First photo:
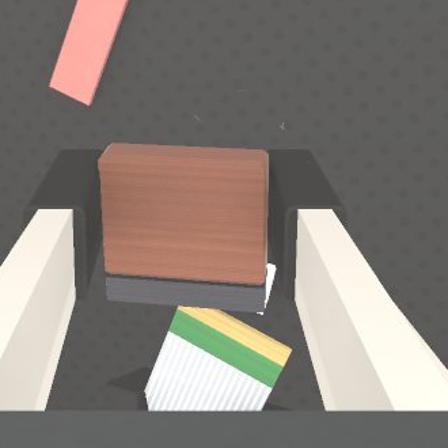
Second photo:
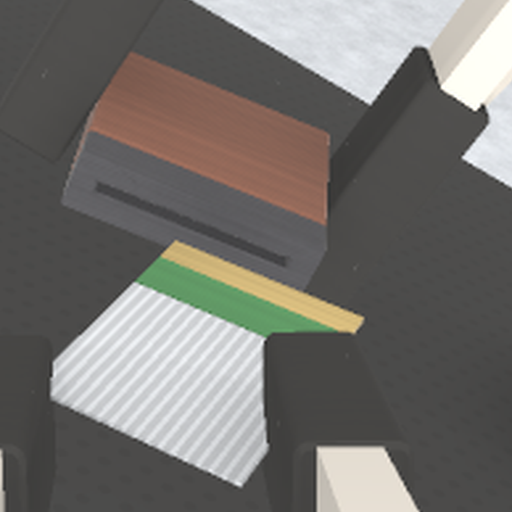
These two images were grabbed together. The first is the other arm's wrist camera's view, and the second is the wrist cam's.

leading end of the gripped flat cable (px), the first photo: [237, 320]
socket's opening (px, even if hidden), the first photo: [187, 295]
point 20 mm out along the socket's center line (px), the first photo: [189, 383]
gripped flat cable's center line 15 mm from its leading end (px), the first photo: [212, 375]
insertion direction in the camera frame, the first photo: [-0.02, -0.94, -0.35]
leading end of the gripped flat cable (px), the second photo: [267, 281]
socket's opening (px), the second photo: [192, 226]
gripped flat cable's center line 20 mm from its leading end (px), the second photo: [187, 372]
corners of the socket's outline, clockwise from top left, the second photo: [98, 183], [290, 260], [285, 269], [94, 192]
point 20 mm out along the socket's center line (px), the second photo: [174, 329]
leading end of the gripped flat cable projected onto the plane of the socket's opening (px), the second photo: [269, 257]
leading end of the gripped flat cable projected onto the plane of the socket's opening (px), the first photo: [237, 298]

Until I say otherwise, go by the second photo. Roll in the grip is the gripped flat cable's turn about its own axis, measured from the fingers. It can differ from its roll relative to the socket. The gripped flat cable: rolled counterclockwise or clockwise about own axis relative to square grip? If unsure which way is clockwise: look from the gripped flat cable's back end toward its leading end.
clockwise

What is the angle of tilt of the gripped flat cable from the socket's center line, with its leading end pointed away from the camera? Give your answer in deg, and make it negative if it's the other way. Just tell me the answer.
1

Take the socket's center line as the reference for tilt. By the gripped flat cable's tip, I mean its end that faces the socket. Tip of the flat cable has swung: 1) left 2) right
2

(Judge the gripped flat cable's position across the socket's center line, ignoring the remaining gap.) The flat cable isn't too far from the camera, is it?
Yes, it is.

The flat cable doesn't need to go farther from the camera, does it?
No, it doesn't.

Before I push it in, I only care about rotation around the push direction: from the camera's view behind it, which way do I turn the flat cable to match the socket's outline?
Clockwise
